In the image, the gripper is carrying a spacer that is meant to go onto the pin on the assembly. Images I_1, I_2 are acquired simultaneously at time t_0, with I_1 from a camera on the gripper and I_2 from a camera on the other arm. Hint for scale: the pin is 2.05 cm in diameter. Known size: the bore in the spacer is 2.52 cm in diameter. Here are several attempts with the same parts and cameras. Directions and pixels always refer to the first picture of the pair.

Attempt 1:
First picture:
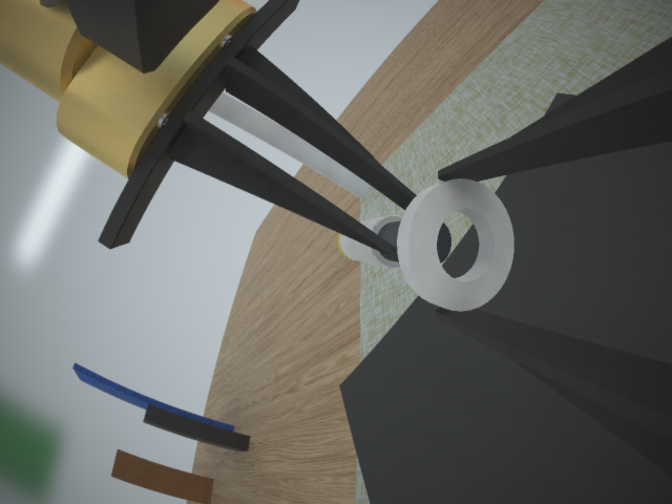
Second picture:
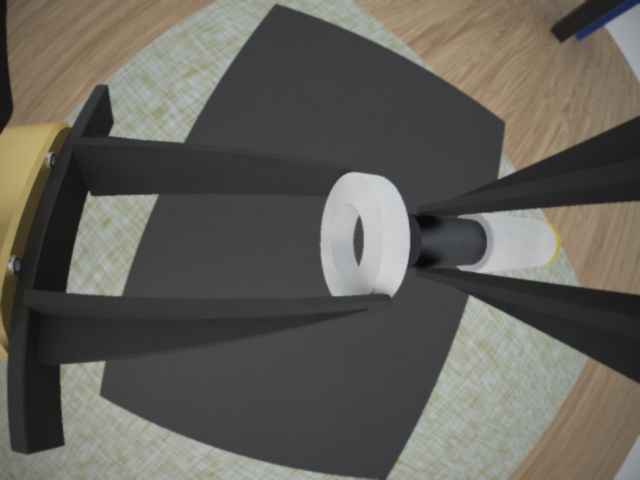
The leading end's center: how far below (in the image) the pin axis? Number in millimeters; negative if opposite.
+0.9
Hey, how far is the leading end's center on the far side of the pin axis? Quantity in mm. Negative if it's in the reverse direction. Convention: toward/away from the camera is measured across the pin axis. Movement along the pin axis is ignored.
+1.9
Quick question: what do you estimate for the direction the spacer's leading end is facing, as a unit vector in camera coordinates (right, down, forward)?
[-0.21, -0.04, 0.98]

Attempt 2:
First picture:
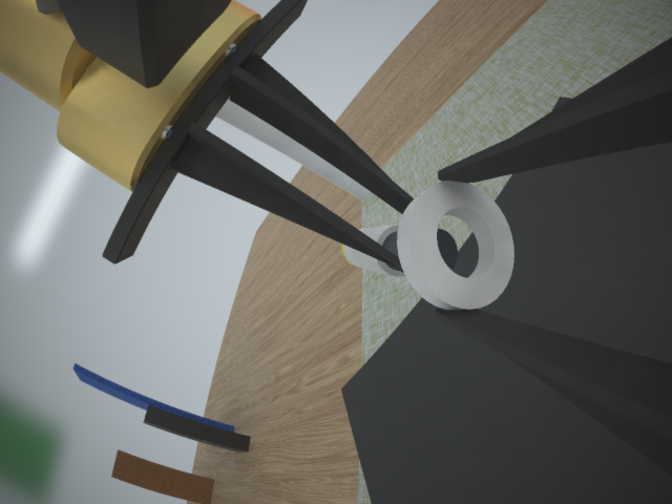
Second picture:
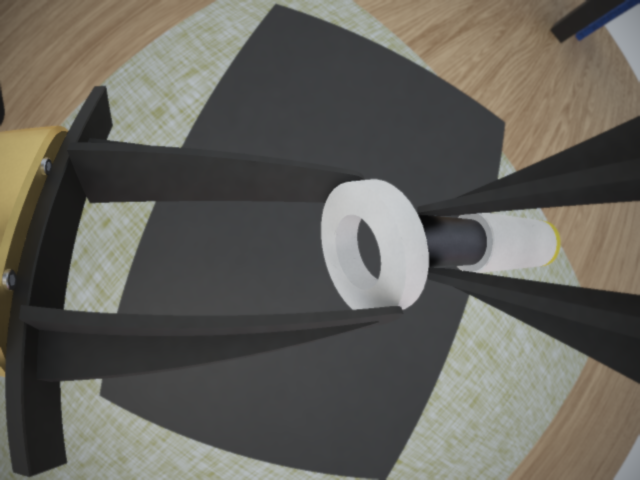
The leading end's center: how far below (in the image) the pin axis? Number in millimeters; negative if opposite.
-2.6
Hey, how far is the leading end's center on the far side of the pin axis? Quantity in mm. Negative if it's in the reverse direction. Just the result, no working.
-0.6
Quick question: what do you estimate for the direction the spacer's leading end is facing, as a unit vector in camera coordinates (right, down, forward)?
[-0.22, 0.20, 0.95]

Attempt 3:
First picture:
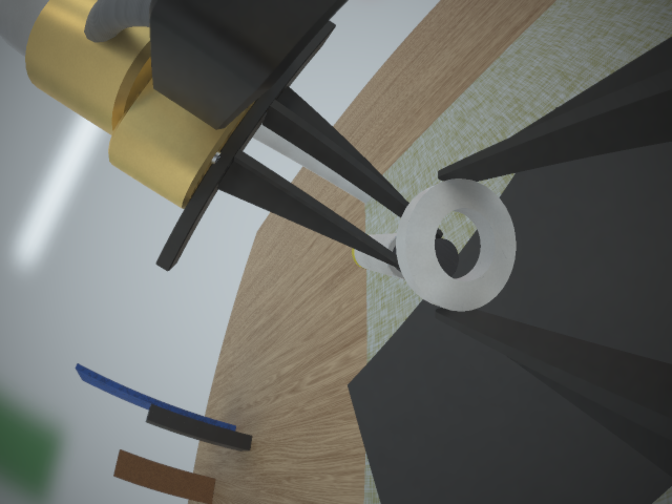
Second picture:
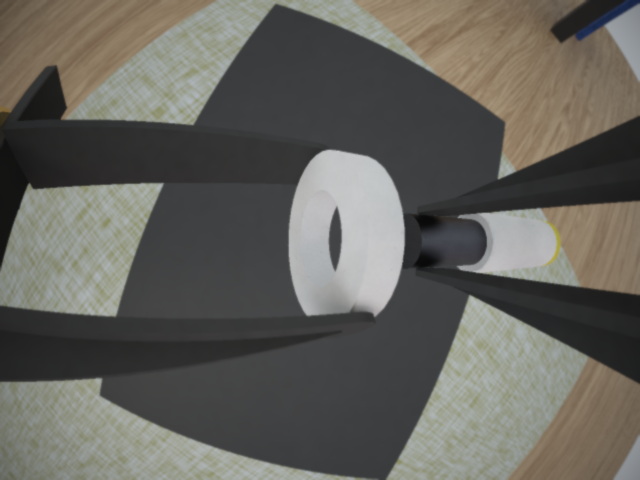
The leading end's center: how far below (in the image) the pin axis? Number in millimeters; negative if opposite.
-6.5
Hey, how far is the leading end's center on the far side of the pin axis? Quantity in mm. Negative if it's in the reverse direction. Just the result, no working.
-13.8
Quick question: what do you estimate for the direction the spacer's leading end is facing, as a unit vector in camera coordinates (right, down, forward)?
[-0.14, -0.01, 0.99]

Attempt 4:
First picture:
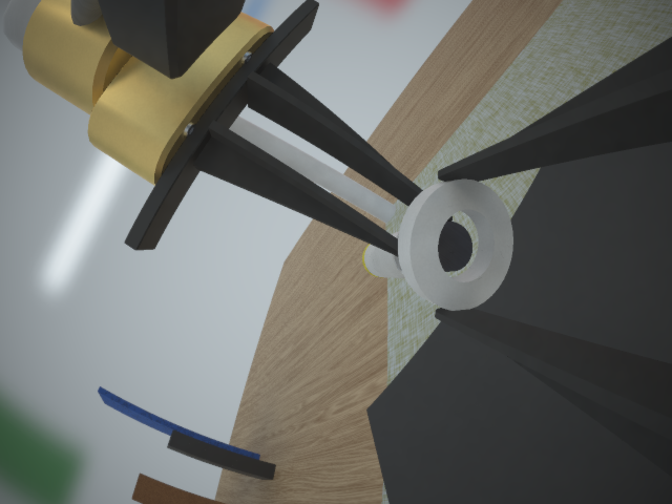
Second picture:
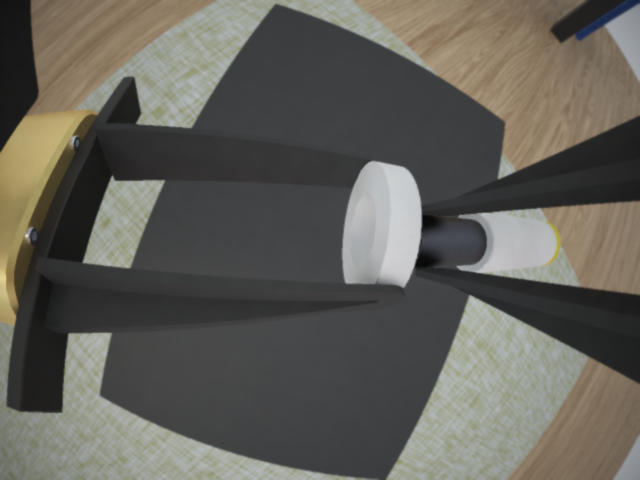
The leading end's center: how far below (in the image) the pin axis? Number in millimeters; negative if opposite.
-0.9
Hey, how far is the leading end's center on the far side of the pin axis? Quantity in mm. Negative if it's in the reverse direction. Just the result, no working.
-4.9
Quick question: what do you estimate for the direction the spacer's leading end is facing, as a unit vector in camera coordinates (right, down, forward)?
[-0.24, -0.11, 0.97]
